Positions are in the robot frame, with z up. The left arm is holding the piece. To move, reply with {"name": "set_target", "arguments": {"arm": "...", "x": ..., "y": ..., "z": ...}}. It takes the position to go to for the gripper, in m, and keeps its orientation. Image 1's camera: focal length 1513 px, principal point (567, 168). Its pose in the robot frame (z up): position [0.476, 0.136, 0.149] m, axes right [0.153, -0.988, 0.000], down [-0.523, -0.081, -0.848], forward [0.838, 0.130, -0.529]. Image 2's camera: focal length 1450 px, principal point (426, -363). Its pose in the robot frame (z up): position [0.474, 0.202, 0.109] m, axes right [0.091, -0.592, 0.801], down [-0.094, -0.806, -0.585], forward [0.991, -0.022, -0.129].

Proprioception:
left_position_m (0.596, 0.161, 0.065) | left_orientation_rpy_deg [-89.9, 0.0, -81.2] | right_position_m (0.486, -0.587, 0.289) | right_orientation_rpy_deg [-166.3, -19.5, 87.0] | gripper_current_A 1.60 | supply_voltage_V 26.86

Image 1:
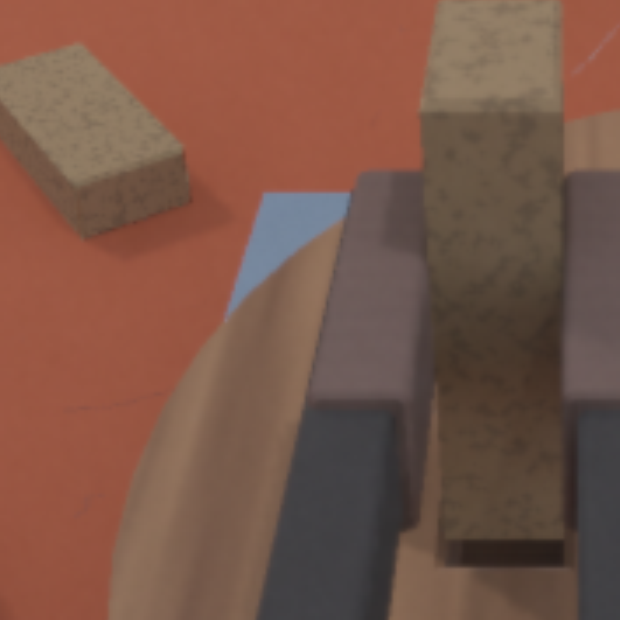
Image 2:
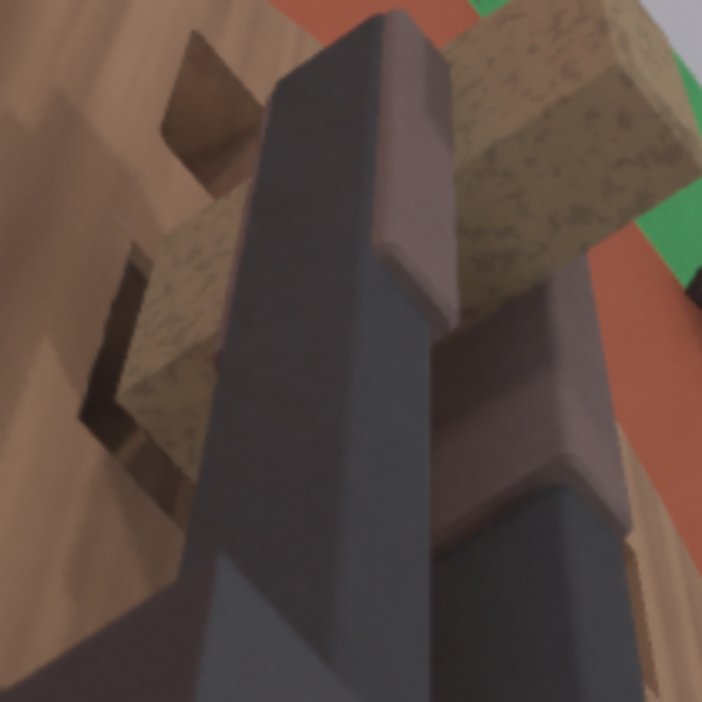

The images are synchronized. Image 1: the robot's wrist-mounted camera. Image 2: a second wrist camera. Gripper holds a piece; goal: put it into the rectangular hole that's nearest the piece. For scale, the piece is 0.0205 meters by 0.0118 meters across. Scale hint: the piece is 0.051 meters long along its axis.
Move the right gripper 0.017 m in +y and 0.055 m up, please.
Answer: {"name": "set_target", "arguments": {"arm": "right", "x": 0.486, "y": -0.570, "z": 0.344}}

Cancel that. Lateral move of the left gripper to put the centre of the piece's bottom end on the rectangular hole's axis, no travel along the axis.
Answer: {"name": "set_target", "arguments": {"arm": "left", "x": 0.596, "y": 0.161, "z": 0.065}}
